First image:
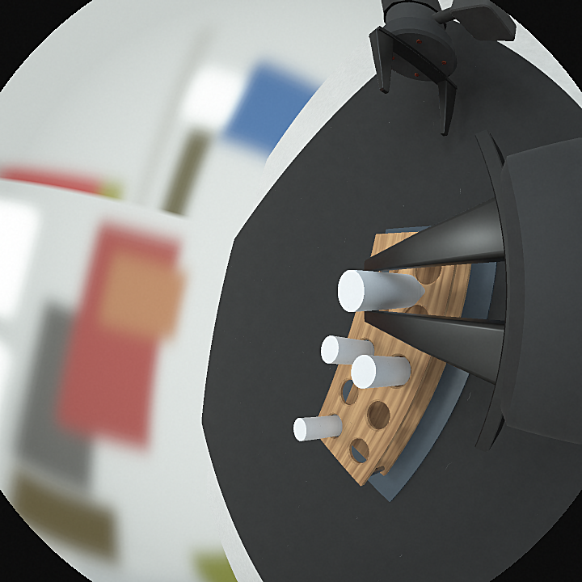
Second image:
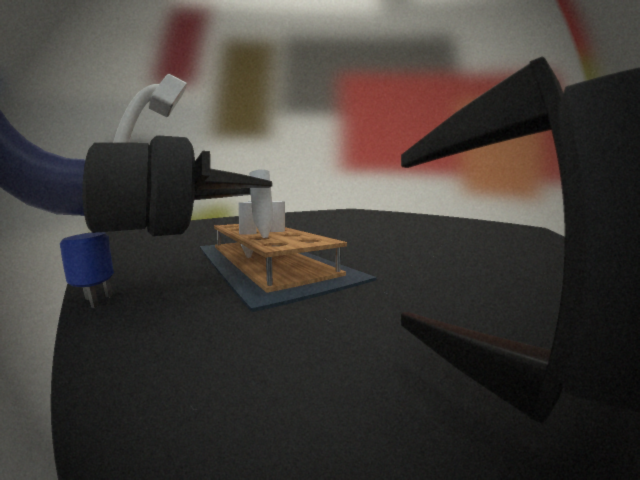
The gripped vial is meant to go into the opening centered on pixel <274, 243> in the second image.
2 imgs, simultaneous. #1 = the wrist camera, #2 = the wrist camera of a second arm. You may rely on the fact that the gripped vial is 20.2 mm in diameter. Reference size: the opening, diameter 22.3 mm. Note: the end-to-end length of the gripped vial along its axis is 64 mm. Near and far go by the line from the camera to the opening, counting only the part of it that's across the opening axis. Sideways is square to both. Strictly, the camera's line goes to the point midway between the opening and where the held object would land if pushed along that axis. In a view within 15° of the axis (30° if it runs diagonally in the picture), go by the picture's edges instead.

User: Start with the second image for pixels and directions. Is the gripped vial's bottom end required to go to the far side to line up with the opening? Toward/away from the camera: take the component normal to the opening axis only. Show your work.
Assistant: The second image: tip at [265, 237], opening at [274, 243]
The first image: tip at [422, 290], opening at [427, 268]
Let g be the gap along the axis, d the offset away from the second image's camera, and s the offset to the right in the second image
s ≈ -8.4 mm
In the second image it looks 5.7 mm out along the axis: 0.98 g + 0.19 d = 5.7
In the first image it looks 14.5 mm across the axis (down is positive): 1.0 d - 0.01 s = 14.5
Solving: g = 3.0 mm, d = 14.4 mm
Answer: no

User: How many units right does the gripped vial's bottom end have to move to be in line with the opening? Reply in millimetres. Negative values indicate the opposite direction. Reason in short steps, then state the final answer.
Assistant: Tip at [265, 237], opening at [274, 243]
Gap along the axis ≈ 3.0 mm
Pushed straight in, it lands at [265, 240]
Its miss has a component of 9.1 px left
Scale that way ≈ 1.08 px/mm
Offset = 9.1 / 1.08 = 8.4 mm
Answer: 8.4

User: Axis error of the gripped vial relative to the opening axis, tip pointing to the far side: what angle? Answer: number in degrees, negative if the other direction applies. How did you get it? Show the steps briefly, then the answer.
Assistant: If it were straight, the gripped vial would be seen about 80° from end-on
It's seen about 93° from end-on
Its tail end leans 93 - 80 = 13° to the far side, so its tip points to the near side
Answer: -13

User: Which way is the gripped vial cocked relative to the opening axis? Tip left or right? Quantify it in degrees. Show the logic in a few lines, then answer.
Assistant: Tip at [265, 237]
50 mm back along its center line: [260, 186]
If it were straight, that would be at [265, 184]
The difference has a component of 4.9 px left
At about 1.05 px/mm, that's 4.9 / 1.05 = 4.7 mm
Its tail end leans asin(4.7 / 50) = 5° that way, so its tip points right
Answer: 5° right
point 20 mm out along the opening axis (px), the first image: [412, 258]
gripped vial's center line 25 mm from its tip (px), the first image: [400, 290]
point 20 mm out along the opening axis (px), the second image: [274, 221]
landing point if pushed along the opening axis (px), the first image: [424, 292]
